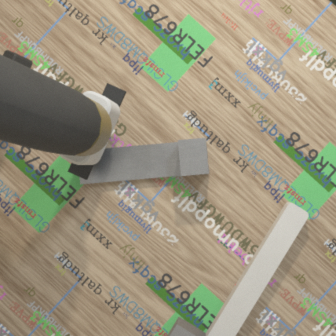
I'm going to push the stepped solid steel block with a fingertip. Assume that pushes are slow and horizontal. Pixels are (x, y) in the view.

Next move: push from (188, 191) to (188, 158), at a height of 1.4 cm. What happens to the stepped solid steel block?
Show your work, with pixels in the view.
In the view, it goes mostly up.
The center of mass is at (164, 159).
The push's line passes right of the center of mass.
Pushing up, right of the center of mass, turns it counterclockwise.
Answer: It slides, and turns counterclockwise by about 25° (seen from above).
